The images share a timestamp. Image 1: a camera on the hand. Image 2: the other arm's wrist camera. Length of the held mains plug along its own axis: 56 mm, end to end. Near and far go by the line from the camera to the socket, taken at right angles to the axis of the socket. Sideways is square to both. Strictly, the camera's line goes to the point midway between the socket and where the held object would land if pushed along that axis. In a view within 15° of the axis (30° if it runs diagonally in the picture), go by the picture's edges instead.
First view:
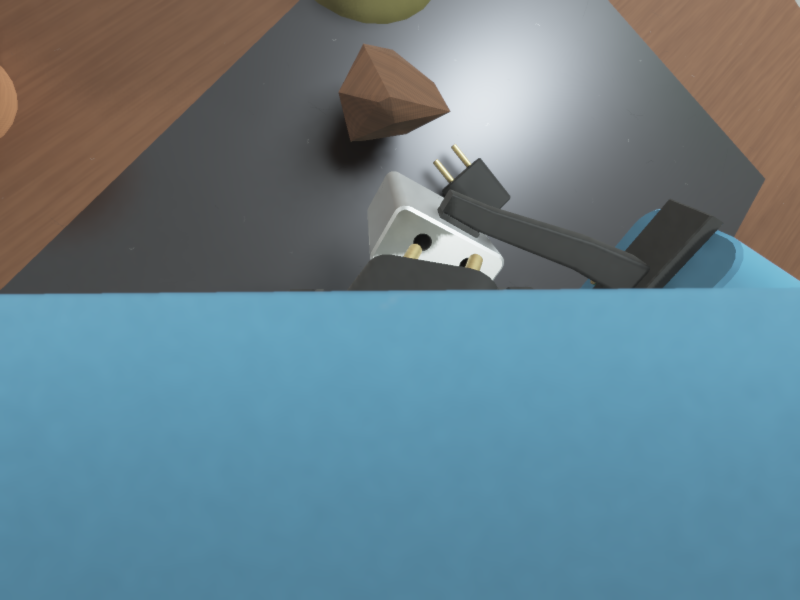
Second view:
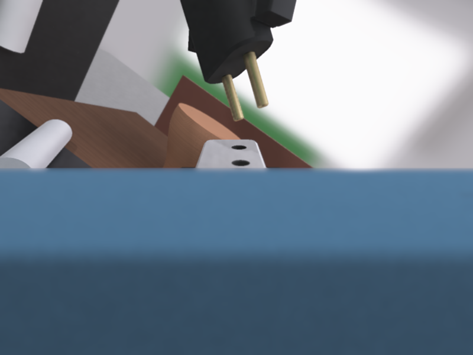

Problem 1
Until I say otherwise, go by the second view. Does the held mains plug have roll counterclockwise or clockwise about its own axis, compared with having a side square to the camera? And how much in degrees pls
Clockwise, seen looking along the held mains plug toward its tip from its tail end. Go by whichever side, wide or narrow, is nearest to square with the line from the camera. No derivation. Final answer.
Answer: 33 deg counterclockwise
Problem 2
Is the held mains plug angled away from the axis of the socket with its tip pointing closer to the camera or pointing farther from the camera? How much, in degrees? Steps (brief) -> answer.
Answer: If it were straight, the held mains plug would be seen about 81° from end-on
It's seen about 97° from end-on
Its tail end leans 97 - 81 = 16° farther from the camera, so its tip points closer to the camera
Final answer: 16 deg closer
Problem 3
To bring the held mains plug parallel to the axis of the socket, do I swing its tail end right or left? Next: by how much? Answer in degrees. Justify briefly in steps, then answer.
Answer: Tip at (250, 114)
30 mm back along its center line: (227, 36)
If it were straight, that would be at (252, 24)
The difference has a component of 25.6 px left
At about 2.79 px/mm, that's 25.6 / 2.79 = 9.2 mm
Its tail end leans asin(9.2 / 30) = 18° that way, so its tip points right
Final answer: 18 deg right
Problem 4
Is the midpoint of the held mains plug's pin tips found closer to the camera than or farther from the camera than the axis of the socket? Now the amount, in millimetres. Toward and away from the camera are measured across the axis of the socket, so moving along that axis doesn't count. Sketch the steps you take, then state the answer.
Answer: The second view: tip at (250, 114), socket at (239, 154)
The first view: tip at (445, 254), socket at (445, 254)
Let g be the gap along the axis, d the offset away from the second view's camera, and s the offset to the right in the second view
s ≈ 3.7 mm
In the second view it looks 15.6 mm out along the axis: 0.95 g + 0.31 d - 0.01 s = 15.6
In the first view it looks -0.1 mm out along the axis: 0.44 g - 0.77 d - 0.47 s = -0.1
Solving: g = 14.5 mm, d = 6.1 mm
Final answer: 6.1 mm farther
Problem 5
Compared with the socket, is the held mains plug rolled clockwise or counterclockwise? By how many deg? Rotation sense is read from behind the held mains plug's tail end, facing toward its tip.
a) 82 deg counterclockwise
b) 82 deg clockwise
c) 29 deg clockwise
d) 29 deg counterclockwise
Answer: d
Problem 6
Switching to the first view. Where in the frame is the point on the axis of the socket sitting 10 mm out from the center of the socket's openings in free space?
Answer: (451, 266)
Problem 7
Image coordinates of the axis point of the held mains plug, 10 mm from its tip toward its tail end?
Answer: (437, 270)
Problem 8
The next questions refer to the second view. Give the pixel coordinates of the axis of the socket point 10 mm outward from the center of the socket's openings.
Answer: (240, 128)
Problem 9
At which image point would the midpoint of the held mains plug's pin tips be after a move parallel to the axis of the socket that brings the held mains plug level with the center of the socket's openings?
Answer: (249, 149)
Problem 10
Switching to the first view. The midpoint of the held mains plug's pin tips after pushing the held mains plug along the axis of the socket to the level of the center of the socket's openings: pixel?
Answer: (437, 237)
